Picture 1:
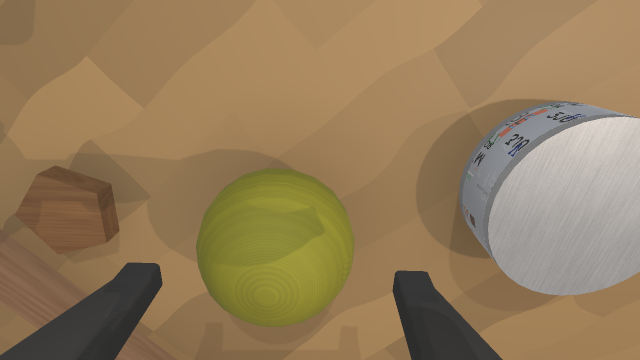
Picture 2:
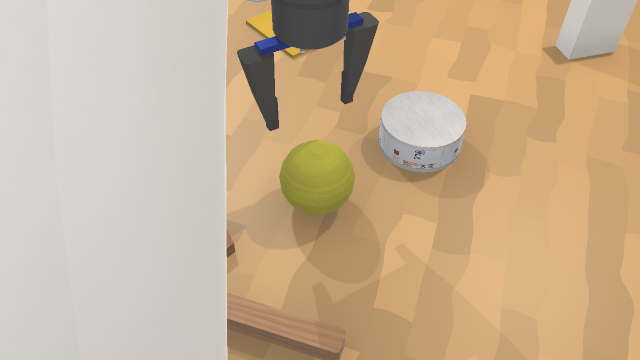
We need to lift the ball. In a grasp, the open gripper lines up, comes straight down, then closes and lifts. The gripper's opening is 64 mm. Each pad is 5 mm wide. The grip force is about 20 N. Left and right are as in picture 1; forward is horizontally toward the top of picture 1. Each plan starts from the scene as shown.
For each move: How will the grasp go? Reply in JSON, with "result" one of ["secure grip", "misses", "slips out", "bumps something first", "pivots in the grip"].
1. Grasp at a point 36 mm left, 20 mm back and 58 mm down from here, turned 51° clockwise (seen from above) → {"result": "bumps something first"}
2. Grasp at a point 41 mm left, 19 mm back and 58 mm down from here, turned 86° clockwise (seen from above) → {"result": "slips out"}
